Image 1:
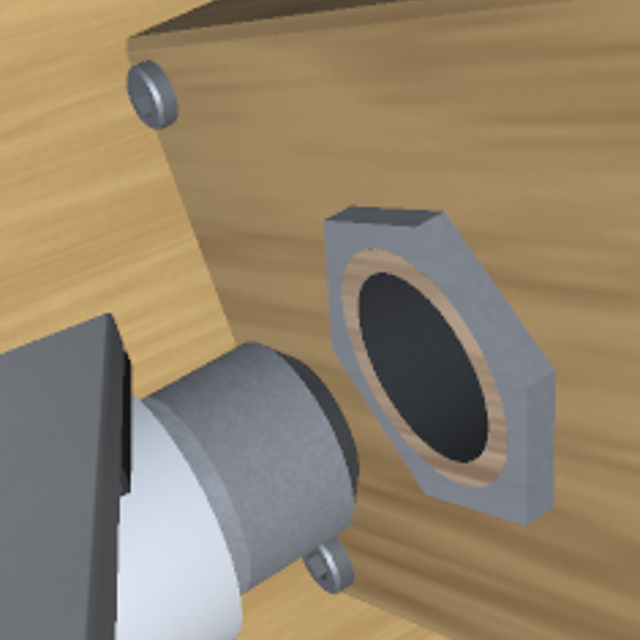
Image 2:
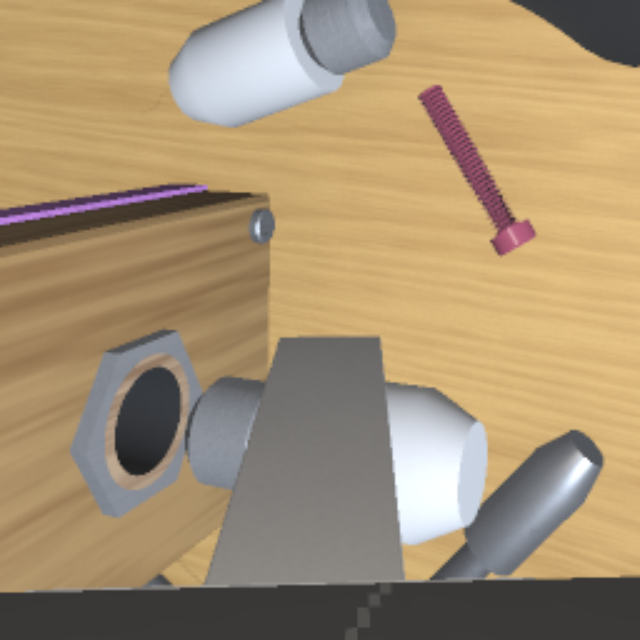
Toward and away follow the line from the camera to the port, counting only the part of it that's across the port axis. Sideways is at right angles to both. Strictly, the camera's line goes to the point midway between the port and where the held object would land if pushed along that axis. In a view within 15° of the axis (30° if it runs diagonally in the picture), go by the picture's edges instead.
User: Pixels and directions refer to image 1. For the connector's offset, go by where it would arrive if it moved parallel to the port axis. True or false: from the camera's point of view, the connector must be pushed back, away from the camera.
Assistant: False
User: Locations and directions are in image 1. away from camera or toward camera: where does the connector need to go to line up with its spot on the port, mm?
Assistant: toward camera, 1.0 mm
